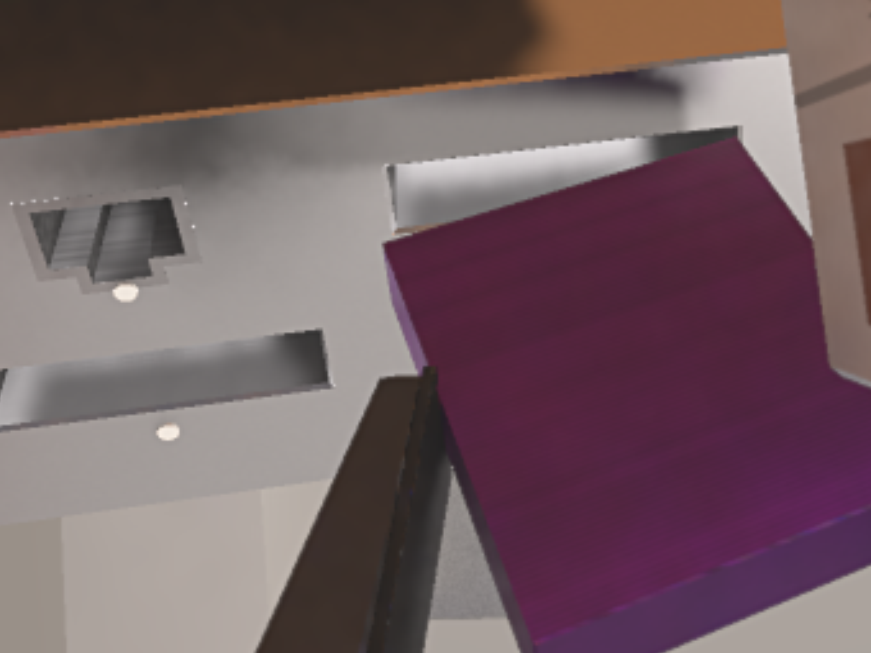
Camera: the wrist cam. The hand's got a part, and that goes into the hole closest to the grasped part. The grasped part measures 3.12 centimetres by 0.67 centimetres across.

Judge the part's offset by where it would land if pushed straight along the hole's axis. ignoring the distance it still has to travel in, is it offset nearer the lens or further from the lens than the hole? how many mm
nearer the lens, 5.0 mm
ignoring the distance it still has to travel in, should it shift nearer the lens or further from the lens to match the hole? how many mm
further from the lens, 5.0 mm
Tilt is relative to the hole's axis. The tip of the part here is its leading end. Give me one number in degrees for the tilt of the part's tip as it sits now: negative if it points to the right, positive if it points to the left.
+15°
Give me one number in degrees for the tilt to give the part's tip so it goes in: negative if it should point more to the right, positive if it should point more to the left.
-15°
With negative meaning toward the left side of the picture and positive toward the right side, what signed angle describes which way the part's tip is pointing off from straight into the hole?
-15°
